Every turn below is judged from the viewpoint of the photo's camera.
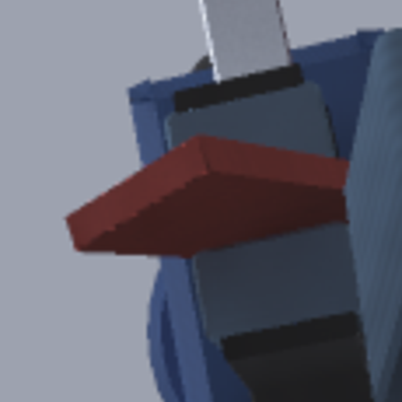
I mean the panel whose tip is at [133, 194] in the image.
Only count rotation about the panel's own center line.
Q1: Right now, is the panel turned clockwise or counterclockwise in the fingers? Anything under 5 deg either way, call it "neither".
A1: Counterclockwise
